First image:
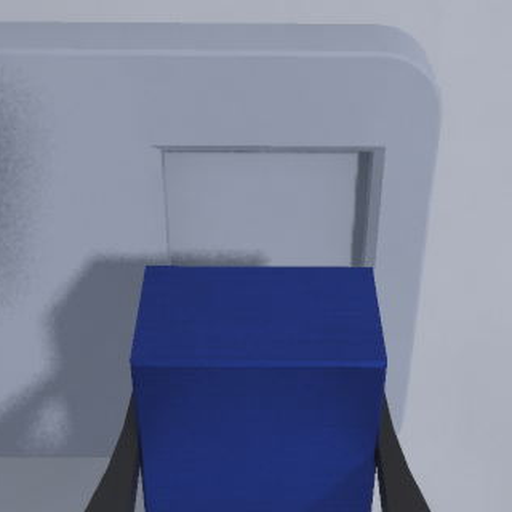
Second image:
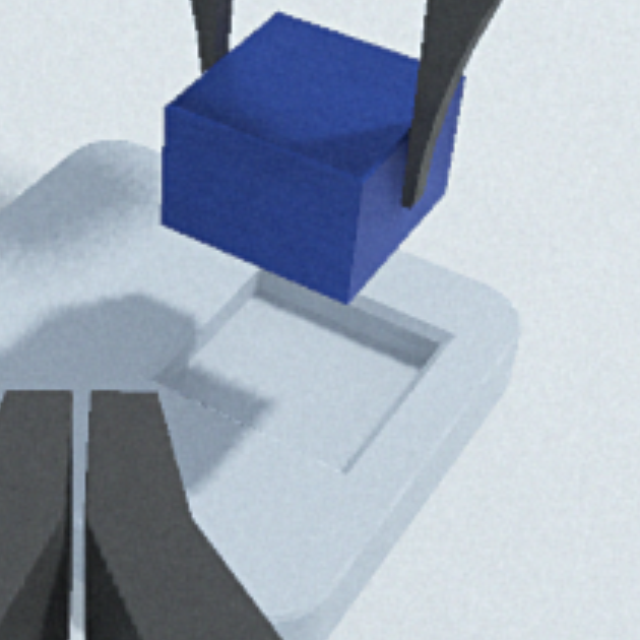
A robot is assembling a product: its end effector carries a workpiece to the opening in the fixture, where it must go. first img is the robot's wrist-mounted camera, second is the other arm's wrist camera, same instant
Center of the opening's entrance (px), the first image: x=266, y=247
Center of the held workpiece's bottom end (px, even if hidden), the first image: x=258, y=354
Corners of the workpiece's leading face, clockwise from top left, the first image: x=150, y=267, x=368, y=268, x=354, y=430, x=162, y=429
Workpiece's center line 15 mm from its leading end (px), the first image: x=258, y=408
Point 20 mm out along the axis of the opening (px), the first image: x=267, y=302
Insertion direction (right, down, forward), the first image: [0.00, -0.63, 0.78]
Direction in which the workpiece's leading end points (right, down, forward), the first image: [0.00, -0.63, 0.78]
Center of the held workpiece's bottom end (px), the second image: x=304, y=211
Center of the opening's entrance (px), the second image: x=299, y=354
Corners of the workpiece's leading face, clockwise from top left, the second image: x=165, y=227, x=268, y=130, x=441, y=196, x=345, y=305
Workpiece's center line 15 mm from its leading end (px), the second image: x=311, y=145
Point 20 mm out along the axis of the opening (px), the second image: x=307, y=277
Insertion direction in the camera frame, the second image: [0.01, 0.77, 0.63]
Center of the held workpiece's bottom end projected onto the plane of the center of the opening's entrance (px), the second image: x=290, y=353
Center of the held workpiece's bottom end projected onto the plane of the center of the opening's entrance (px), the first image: x=259, y=250
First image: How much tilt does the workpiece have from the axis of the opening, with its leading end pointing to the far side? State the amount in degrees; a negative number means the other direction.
0
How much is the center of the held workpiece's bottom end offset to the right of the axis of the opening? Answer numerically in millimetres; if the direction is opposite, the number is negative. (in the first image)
-2
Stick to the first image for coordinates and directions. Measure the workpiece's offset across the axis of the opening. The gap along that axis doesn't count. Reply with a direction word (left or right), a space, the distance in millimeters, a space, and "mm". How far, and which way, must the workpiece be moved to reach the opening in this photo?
right 2 mm
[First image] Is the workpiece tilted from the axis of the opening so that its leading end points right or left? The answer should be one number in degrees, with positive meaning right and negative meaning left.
0
